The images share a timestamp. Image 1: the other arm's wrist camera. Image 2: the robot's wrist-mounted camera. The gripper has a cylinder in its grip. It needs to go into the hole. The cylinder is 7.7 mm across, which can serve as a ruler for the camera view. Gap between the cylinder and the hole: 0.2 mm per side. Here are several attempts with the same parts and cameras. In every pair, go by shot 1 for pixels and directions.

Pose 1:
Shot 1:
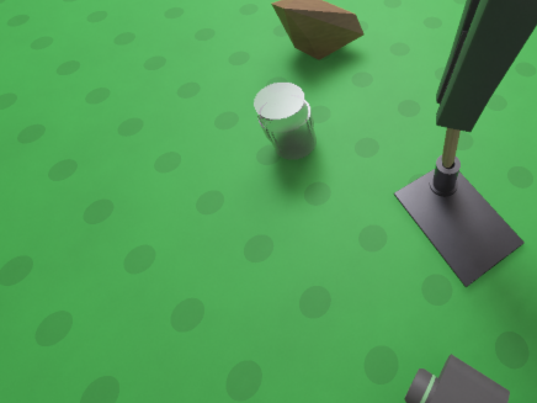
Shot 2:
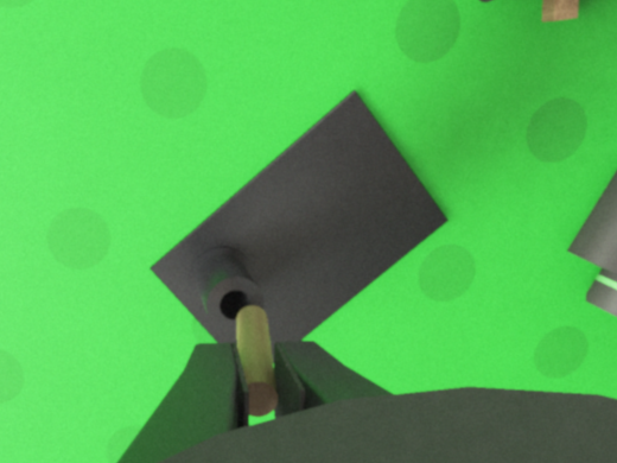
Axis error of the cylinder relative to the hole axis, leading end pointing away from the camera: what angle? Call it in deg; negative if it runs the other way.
-9
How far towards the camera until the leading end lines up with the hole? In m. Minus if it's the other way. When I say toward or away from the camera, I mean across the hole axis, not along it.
-0.0038
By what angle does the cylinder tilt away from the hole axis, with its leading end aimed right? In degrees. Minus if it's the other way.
2

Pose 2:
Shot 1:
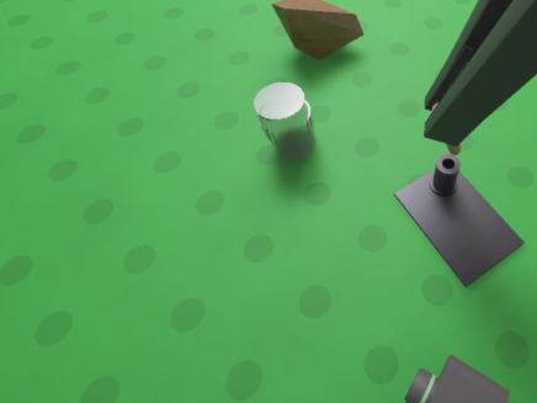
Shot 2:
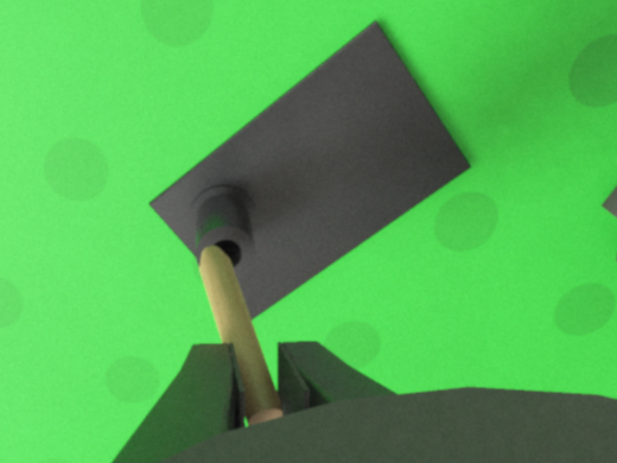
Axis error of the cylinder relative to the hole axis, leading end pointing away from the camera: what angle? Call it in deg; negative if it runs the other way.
15
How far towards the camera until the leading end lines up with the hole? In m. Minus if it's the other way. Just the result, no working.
0.0046
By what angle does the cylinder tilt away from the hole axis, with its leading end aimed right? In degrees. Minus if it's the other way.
14

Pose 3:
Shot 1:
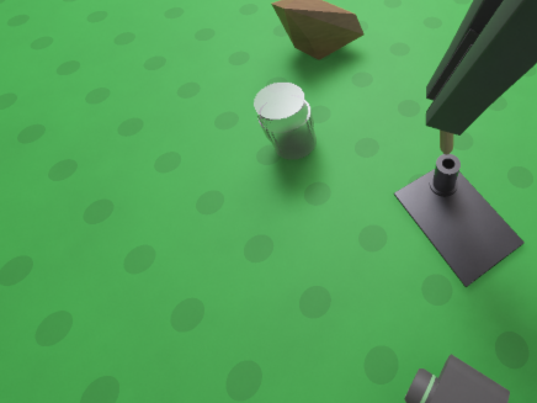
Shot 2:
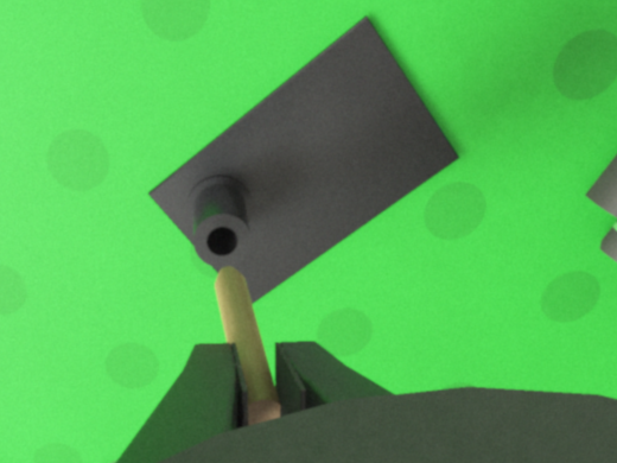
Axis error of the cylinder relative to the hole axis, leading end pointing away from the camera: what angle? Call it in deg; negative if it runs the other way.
7
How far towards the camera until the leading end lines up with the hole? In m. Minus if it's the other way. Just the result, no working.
-0.0014
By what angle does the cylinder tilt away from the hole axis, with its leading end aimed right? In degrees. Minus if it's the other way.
6

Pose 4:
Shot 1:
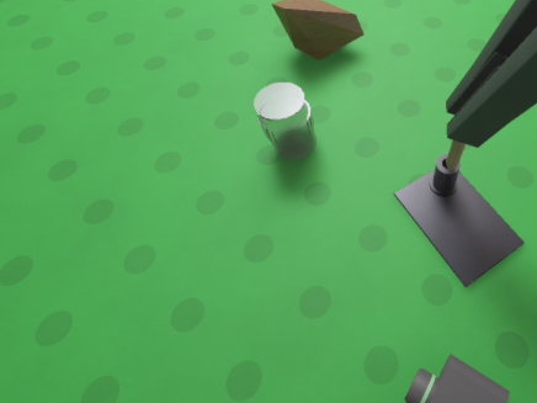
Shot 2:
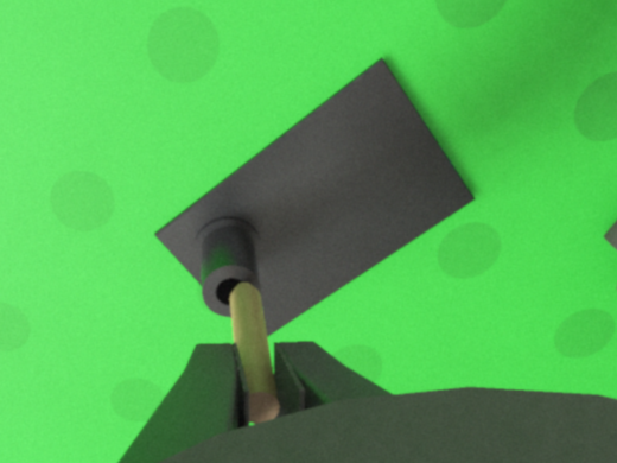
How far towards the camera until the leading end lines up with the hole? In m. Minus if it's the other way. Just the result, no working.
-0.0028
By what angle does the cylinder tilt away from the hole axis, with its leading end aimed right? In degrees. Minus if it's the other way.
-3

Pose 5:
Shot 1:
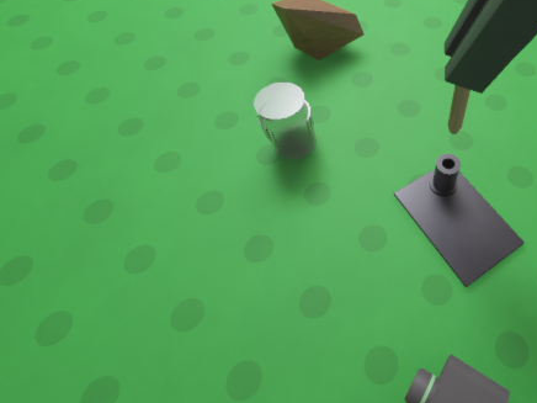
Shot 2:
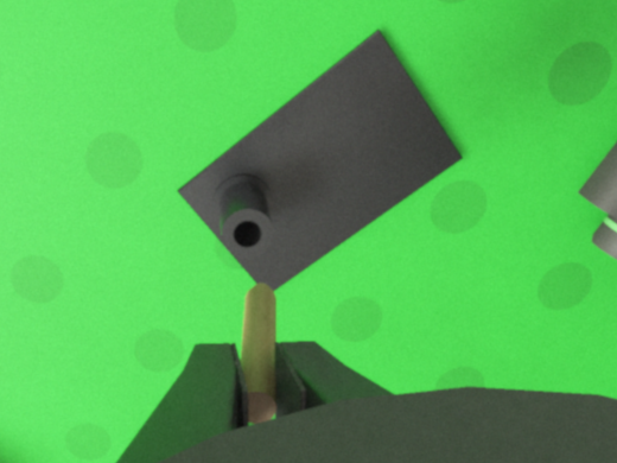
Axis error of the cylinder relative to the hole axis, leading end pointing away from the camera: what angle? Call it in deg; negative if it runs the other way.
-5
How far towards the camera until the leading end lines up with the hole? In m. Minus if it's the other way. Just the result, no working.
-0.0017

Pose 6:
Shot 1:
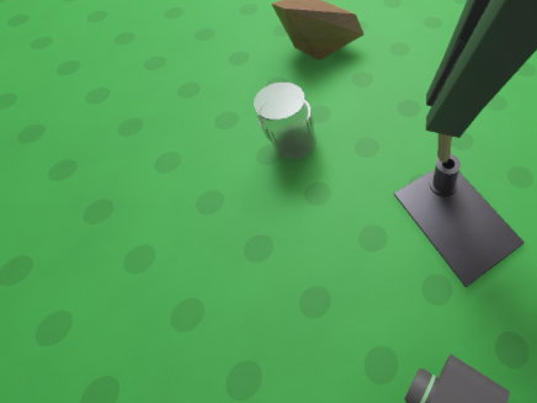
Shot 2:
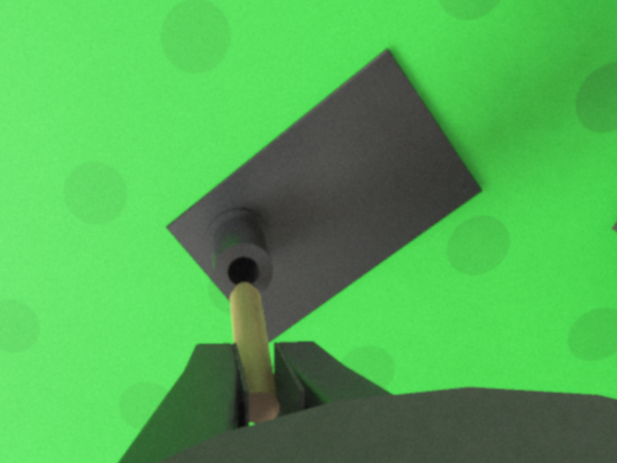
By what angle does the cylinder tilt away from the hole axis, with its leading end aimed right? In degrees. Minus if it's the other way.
5
